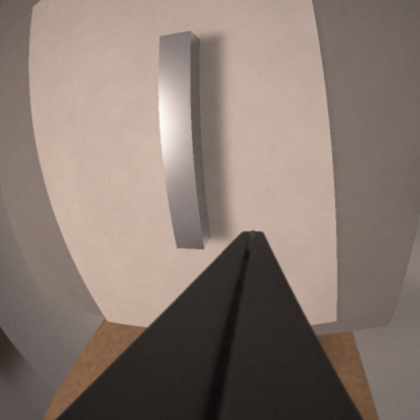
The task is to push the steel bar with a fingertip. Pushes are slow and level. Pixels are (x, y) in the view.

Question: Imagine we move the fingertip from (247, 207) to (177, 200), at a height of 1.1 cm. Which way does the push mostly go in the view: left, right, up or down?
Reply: left

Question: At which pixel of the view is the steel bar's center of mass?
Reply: (182, 144)

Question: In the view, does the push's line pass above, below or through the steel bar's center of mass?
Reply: Below it

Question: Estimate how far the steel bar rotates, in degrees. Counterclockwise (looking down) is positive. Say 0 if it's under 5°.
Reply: -17
